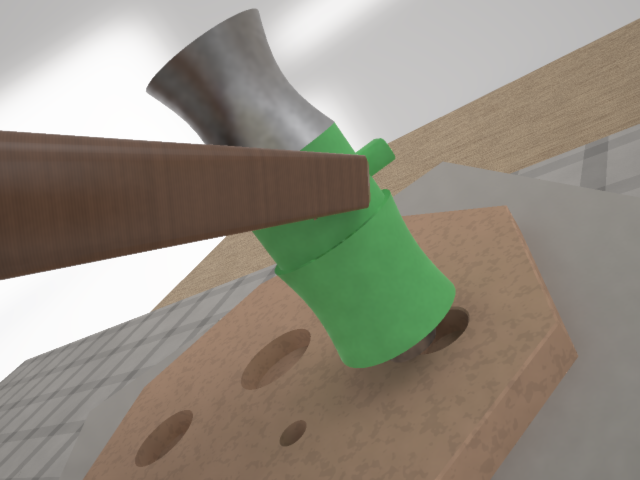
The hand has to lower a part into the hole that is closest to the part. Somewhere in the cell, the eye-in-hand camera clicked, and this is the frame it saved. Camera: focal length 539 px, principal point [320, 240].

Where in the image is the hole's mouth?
[437, 329]

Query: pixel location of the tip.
[412, 343]

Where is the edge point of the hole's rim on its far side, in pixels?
[427, 316]

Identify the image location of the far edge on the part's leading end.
[406, 333]

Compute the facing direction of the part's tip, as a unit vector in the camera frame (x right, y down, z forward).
[0.58, 0.79, 0.20]

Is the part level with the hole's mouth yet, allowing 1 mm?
Yes

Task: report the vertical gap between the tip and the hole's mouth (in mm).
0.5 mm

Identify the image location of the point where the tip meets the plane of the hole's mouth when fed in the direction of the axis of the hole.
[413, 345]

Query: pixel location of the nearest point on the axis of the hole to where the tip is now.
[436, 327]

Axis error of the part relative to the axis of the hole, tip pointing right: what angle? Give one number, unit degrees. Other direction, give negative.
1

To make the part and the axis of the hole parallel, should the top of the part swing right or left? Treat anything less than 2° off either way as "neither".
neither

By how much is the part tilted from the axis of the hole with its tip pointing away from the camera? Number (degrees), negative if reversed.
-4

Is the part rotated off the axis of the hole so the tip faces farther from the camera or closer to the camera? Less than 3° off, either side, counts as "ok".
Closer

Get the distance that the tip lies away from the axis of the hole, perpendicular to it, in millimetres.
5.0 mm
